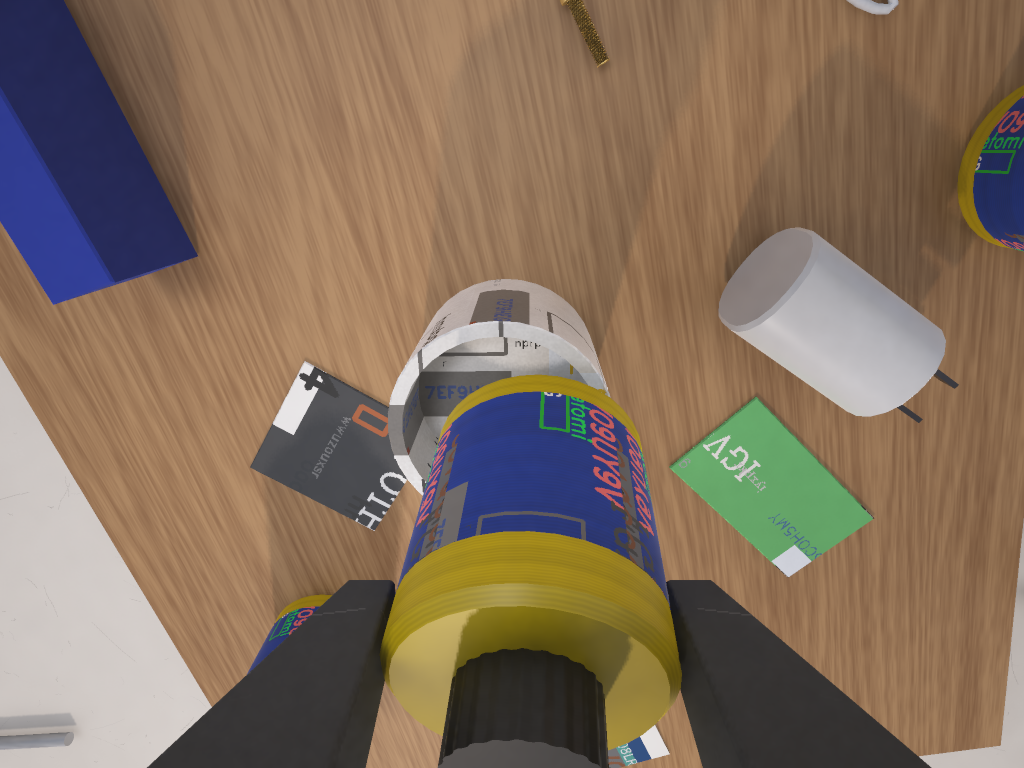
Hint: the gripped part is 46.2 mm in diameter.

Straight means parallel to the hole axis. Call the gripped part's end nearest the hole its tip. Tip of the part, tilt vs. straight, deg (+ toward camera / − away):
12°
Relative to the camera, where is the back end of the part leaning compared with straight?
Away from the camera
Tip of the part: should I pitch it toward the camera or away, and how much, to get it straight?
Away, 12°
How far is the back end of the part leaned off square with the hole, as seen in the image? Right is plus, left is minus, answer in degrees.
-2°
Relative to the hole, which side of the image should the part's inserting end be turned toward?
Left
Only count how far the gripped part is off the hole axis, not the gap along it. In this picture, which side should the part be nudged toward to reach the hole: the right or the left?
It should be nudged toward the left.
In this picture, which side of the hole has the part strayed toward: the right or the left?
It has strayed toward the right.
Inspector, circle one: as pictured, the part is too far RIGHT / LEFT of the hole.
Right
